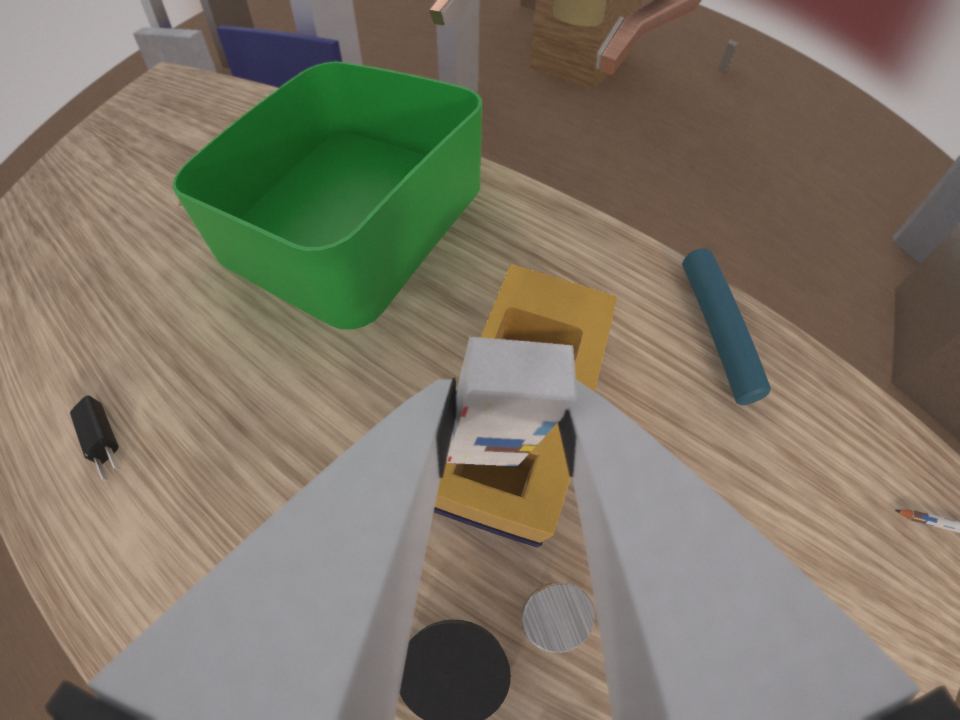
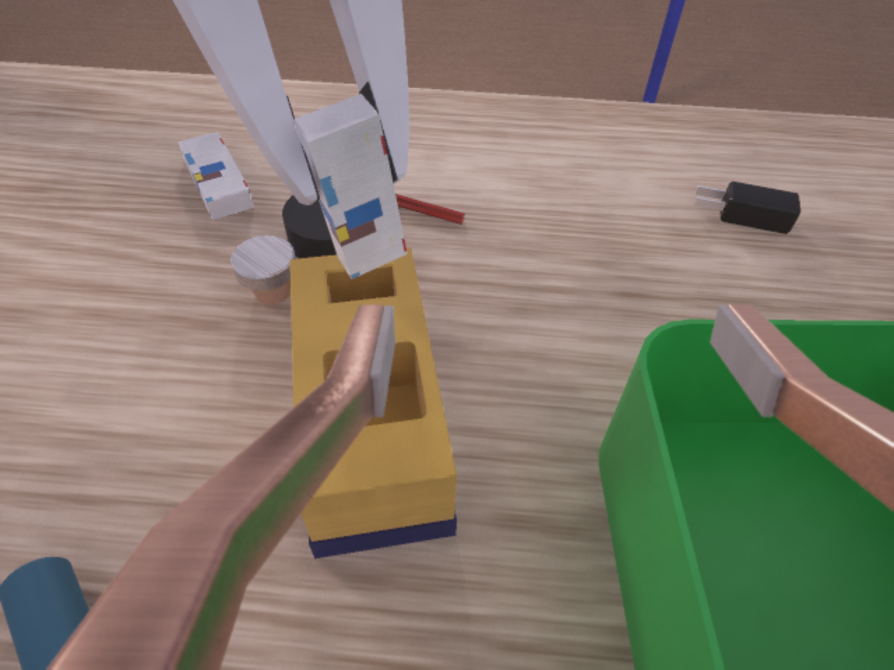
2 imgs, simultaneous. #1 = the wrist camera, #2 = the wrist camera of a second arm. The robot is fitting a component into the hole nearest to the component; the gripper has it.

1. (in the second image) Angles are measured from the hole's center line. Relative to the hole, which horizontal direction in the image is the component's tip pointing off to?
Right

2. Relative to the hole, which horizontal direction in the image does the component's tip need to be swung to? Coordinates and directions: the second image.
Left

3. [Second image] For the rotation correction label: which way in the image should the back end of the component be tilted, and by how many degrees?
Right, 7°

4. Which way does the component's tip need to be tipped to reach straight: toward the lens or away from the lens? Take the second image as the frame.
Toward the lens, by 2°.

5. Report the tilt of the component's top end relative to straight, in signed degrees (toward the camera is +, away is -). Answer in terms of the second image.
+2°

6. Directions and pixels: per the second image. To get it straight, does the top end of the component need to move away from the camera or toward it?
Away

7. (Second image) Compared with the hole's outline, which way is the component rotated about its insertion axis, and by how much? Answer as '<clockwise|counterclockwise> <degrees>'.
counterclockwise 18

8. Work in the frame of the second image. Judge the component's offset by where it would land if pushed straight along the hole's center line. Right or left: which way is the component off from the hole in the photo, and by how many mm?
Right, 6.8 mm

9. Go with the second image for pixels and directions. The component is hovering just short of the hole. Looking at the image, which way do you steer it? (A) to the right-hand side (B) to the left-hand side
B

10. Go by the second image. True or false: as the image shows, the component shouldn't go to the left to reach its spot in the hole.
False
